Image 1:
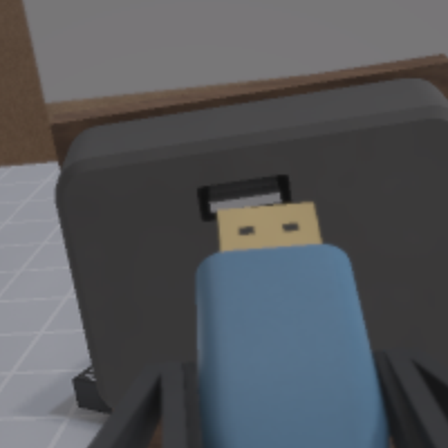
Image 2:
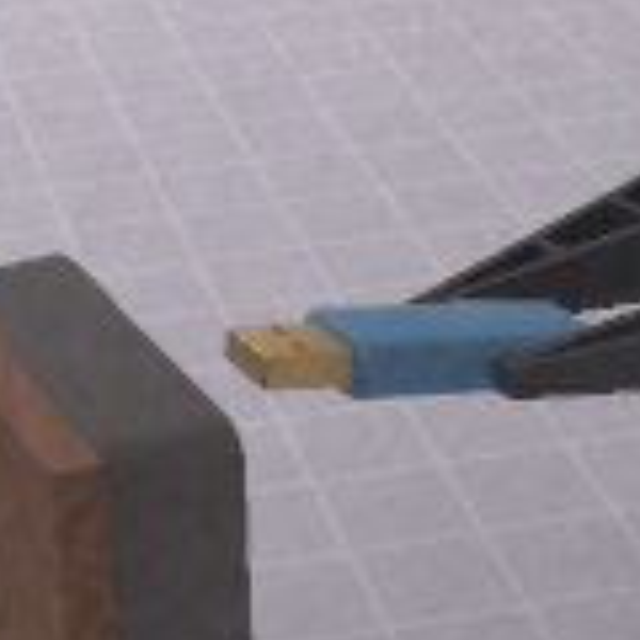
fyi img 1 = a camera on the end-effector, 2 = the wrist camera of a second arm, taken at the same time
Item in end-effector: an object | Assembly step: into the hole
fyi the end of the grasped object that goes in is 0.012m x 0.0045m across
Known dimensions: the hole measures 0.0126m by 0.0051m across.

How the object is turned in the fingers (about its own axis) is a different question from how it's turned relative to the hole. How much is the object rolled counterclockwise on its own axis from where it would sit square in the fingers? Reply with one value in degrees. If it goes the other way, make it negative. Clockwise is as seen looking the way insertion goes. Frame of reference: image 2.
2

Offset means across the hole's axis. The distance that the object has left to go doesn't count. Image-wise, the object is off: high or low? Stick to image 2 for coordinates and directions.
High

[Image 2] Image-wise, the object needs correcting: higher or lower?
Lower

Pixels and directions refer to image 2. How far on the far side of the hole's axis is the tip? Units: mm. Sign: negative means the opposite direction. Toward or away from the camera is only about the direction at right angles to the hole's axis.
1.6

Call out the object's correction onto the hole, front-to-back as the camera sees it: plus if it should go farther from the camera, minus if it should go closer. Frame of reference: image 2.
-1.6 mm

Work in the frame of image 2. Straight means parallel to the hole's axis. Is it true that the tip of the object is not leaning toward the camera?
No

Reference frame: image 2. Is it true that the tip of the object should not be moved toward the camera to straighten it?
Yes
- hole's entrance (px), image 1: (244, 198)
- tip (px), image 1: (266, 220)
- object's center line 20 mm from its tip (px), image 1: (278, 314)
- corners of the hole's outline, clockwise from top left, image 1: (195, 187), (288, 173), (293, 209), (201, 222)
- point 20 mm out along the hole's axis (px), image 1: (251, 251)
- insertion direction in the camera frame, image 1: [0.00, -0.43, 0.90]
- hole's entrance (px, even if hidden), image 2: (159, 396)
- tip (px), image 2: (245, 358)
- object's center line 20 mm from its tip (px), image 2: (387, 351)
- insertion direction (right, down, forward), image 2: [-0.91, 0.26, -0.34]
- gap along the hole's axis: 12.6 mm
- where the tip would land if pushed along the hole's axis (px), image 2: (151, 381)
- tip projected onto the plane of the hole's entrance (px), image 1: (260, 189)

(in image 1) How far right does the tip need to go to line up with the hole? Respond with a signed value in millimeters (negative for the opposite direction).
-2.3

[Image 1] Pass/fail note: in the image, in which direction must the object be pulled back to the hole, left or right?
Left
